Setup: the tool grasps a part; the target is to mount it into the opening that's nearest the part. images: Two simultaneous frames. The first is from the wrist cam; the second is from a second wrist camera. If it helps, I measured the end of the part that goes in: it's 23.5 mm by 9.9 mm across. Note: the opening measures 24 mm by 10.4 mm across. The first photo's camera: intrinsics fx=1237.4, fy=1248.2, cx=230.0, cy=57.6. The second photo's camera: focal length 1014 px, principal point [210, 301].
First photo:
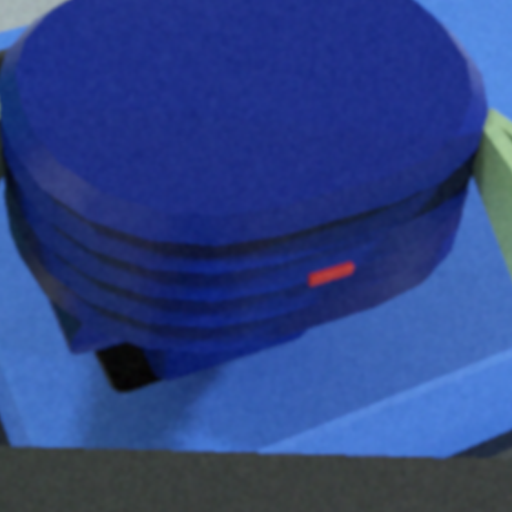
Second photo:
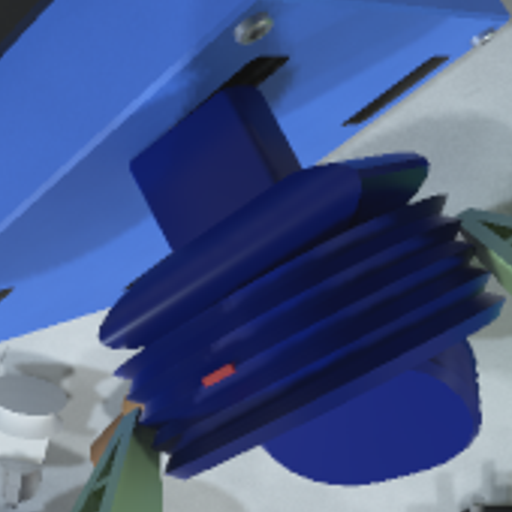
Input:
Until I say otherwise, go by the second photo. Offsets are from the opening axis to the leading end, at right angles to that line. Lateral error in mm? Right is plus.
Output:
-5.6 mm

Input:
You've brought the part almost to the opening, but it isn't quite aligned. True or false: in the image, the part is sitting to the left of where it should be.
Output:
True

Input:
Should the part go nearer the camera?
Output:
Yes

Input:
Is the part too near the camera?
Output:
No

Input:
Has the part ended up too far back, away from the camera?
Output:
Yes

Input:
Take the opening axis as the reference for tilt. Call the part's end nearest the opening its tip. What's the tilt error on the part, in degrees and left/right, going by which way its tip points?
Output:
1.8° right

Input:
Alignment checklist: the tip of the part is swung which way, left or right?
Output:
right

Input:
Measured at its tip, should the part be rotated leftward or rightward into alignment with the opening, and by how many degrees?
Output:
Leftward, 1.8°
